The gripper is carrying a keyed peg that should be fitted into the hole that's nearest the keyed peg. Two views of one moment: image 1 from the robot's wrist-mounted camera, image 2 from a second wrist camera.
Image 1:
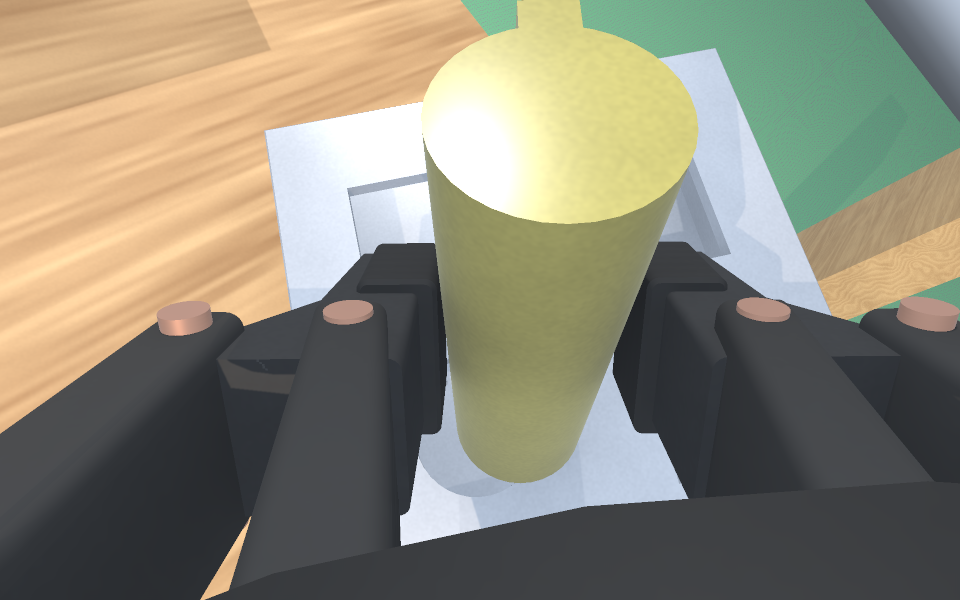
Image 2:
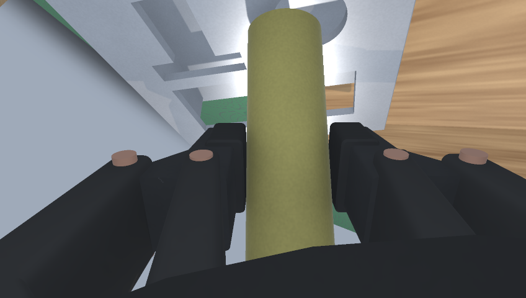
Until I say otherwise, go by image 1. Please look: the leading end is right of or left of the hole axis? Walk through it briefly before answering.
Leading end at (518, 420), hole at (476, 433)
Gap along the axis ≈ 4.3 mm
Pushed straight in, it lands at (516, 424)
Its miss has a component of 40.5 px right
Scale that way ≈ 5.07 px/mm
Offset = 40.5 / 5.07 = 8.0 mm
=> right
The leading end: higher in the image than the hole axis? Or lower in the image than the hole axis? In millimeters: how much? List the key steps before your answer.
Leading end at (518, 420), hole at (476, 433)
Gap along the axis ≈ 4.3 mm
Pushed straight in, it lands at (516, 424)
Its miss has a component of 9.3 px up in the image
Scale that way ≈ 5.13 px/mm
Offset = 9.3 / 5.13 = 1.8 mm
=> higher, 1.8 mm
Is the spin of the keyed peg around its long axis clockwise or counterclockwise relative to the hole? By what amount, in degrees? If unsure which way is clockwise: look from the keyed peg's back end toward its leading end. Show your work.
Across its leading end, its midline runs from (457, 421) to (579, 420)
Matched to the hole, that would run from (458, 434) to (576, 407)
So it's rolled about 13° clockwise
=> clockwise, 13°
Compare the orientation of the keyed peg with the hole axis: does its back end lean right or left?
left
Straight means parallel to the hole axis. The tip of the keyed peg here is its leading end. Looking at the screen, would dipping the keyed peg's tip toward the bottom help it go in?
No
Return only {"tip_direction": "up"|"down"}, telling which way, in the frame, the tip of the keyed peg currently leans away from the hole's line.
{"tip_direction": "down"}
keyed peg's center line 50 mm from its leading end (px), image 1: (536, 282)
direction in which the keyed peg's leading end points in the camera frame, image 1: [0.01, 0.51, 0.86]
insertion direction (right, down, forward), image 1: [-0.02, 0.33, 0.94]
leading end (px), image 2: (284, 34)
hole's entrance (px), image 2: (309, 20)
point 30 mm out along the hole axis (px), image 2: (313, 96)
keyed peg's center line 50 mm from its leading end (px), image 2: (288, 188)
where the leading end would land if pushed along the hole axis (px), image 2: (284, 24)
